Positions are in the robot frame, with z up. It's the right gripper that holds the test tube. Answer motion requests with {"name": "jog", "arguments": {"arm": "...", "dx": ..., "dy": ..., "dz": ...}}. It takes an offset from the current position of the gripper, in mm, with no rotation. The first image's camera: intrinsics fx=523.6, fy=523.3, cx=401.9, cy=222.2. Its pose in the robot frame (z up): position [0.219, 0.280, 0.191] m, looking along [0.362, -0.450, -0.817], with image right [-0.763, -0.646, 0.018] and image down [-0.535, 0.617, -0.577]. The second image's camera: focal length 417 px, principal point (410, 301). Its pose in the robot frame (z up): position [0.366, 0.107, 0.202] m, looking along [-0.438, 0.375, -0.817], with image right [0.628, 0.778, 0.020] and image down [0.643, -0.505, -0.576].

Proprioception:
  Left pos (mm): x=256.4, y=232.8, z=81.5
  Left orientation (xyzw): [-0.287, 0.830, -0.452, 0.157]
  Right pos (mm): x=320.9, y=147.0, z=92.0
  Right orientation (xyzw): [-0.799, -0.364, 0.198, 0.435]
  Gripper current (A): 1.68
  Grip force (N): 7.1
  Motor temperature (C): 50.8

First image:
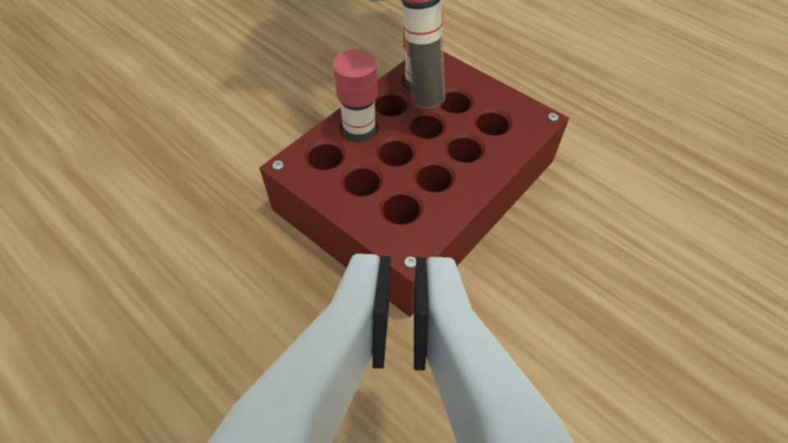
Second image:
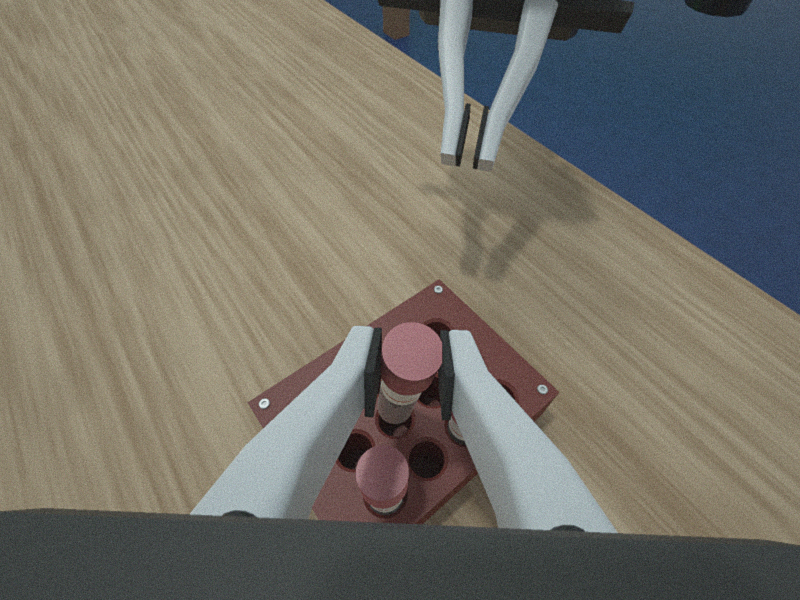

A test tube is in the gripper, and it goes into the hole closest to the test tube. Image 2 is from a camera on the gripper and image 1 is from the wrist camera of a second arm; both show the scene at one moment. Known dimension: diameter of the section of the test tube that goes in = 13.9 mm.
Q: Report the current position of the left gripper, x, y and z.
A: x=256.4, y=232.8, z=81.5
